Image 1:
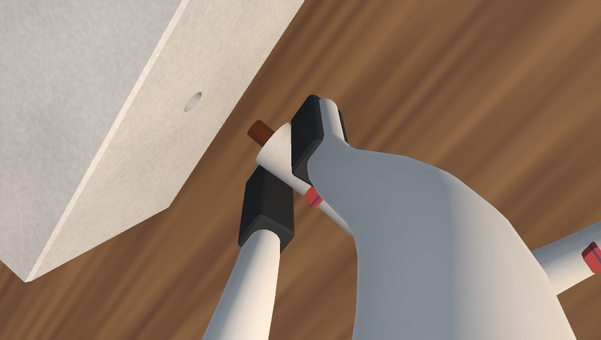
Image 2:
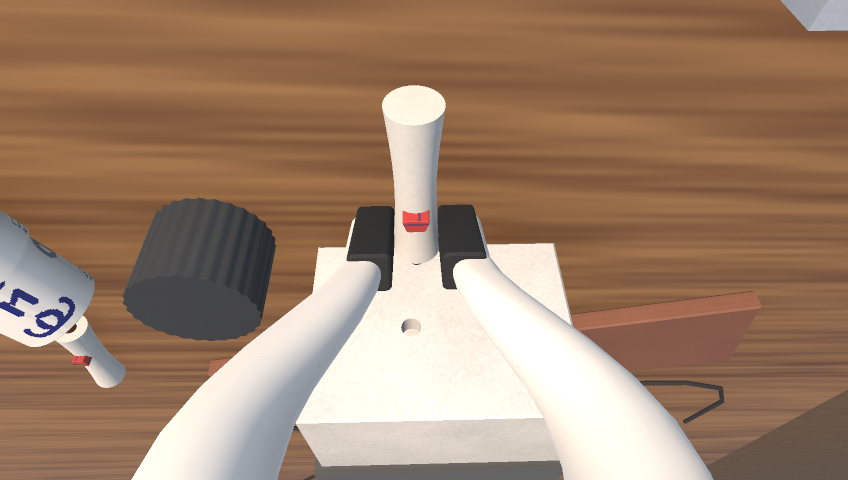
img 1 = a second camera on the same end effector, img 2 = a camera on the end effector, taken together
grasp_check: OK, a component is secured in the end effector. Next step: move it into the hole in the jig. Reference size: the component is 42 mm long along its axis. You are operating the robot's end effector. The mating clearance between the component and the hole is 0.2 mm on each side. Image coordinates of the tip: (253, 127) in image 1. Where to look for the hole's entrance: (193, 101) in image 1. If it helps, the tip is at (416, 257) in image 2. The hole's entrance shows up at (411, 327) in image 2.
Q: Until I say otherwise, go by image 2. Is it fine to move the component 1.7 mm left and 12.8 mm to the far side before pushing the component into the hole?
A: Not yet. That move goes the wrong way. Shift the component 1.7 mm left and 12.8 mm to the near side. Then push it straight in.
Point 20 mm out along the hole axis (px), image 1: (279, 174)
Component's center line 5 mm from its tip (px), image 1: (272, 143)
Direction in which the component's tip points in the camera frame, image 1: [-0.76, -0.64, 0.11]
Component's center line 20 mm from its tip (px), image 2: (415, 197)
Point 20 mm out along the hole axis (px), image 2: (409, 277)
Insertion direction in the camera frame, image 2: [0.00, 0.61, 0.79]
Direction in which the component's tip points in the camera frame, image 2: [0.00, 0.61, 0.79]
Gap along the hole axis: 8.4 mm
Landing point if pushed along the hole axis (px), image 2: (417, 278)
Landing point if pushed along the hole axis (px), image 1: (221, 100)
